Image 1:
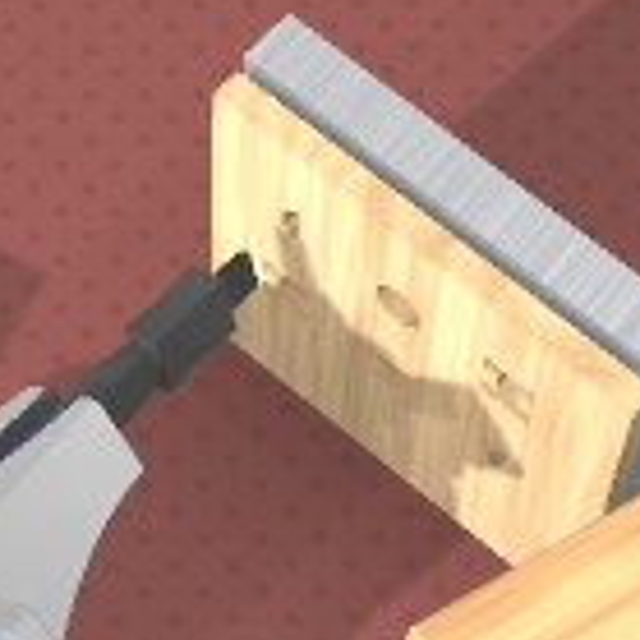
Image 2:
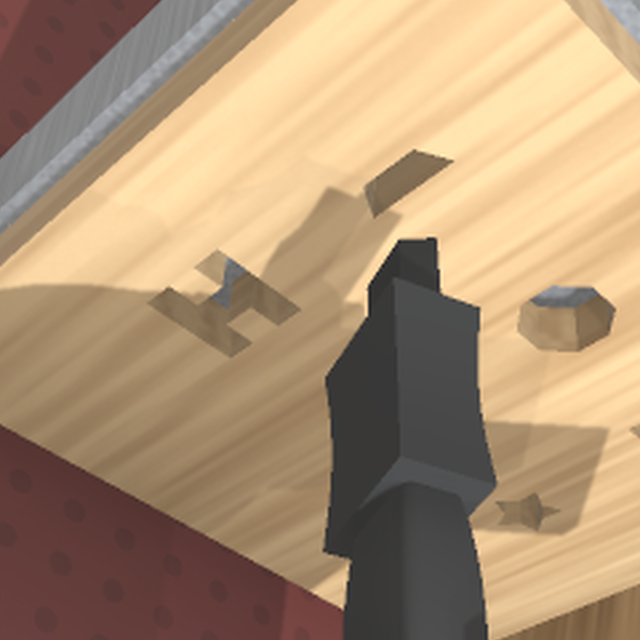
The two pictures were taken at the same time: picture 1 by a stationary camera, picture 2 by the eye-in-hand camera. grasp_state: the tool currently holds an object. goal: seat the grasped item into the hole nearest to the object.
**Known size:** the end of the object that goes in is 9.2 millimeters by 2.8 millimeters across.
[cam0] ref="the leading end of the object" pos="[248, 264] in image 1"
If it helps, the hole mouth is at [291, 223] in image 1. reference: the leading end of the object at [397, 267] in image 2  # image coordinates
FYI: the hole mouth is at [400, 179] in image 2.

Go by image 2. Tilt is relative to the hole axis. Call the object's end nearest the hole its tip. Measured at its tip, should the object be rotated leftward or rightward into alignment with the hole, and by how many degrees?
Rightward, 3.1°
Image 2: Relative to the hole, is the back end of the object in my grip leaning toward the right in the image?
Yes
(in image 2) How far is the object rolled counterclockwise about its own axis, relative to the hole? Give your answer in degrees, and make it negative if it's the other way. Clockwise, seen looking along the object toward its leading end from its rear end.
19.7
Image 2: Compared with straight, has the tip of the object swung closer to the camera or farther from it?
farther
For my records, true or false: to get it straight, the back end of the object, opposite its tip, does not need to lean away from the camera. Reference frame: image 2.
False
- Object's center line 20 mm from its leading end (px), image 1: [173, 335]
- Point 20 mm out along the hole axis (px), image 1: [215, 296]
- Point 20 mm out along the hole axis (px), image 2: [394, 341]
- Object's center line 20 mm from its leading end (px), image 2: [404, 446]
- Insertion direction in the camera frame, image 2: [0.04, -0.81, 0.58]
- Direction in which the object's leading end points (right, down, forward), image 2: [-0.02, -0.79, 0.61]
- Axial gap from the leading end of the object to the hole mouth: 11.4 mm
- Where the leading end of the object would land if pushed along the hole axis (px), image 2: [400, 179]
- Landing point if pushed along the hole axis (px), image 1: [291, 223]
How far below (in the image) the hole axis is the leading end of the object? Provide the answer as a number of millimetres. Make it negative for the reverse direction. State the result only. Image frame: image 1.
0.0
